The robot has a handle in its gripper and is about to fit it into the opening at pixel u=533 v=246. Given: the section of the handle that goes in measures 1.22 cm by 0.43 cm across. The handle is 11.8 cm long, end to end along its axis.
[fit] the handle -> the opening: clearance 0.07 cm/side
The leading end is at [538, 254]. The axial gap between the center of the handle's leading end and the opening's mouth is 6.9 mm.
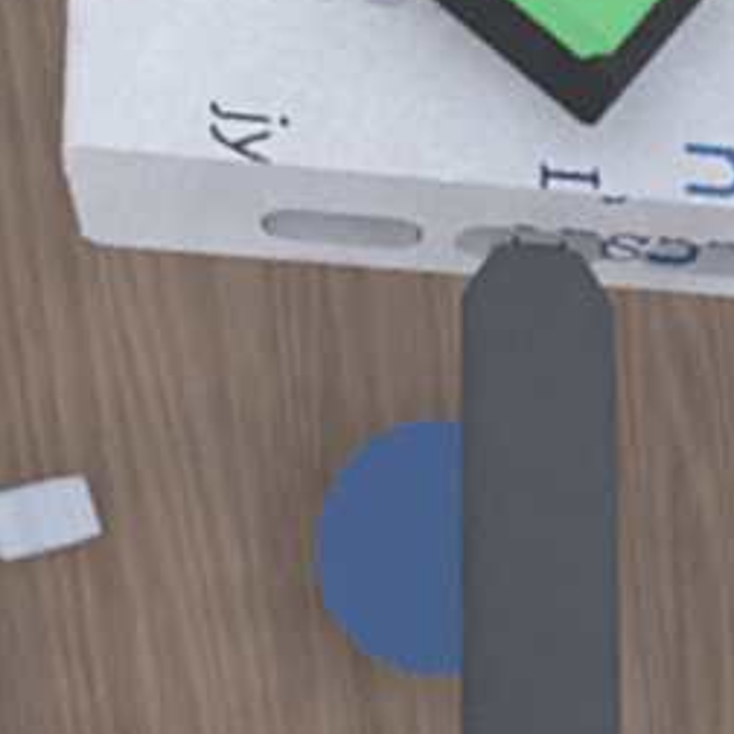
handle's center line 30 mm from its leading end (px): [541, 638]
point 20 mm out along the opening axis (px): [534, 470]
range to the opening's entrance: 12.7 cm
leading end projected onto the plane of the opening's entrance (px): [537, 170]

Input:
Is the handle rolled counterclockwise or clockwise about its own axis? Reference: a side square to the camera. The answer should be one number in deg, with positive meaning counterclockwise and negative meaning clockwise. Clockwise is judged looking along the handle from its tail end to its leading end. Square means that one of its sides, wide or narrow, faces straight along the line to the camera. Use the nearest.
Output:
-16

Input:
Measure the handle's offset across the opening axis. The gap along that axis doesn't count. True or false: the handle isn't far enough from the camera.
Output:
True

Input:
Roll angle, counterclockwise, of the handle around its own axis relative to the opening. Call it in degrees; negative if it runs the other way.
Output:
-4

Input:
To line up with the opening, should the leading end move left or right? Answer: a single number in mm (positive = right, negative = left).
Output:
-0.4

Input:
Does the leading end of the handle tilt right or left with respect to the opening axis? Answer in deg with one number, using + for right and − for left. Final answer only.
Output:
0
